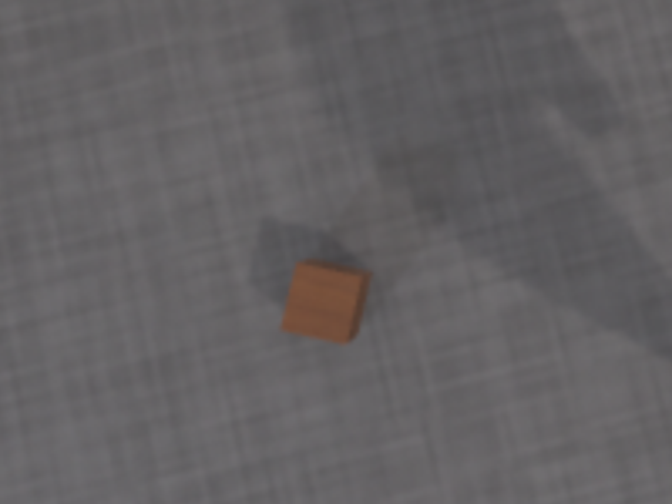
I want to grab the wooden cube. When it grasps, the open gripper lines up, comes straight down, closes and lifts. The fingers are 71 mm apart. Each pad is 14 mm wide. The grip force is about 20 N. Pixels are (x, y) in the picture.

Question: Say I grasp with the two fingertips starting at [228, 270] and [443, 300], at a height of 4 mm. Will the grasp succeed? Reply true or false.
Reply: true
